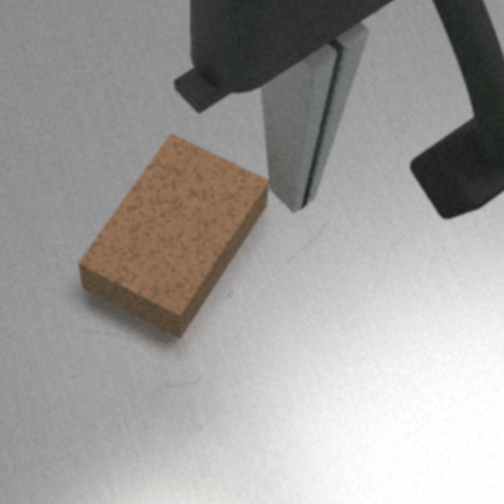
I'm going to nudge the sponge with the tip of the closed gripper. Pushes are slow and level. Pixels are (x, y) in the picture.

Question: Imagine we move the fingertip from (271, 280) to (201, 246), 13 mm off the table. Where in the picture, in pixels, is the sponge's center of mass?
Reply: (175, 233)

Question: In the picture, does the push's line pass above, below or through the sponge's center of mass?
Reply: Through it

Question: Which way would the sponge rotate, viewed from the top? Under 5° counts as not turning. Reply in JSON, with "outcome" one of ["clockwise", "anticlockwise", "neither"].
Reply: {"outcome": "neither"}
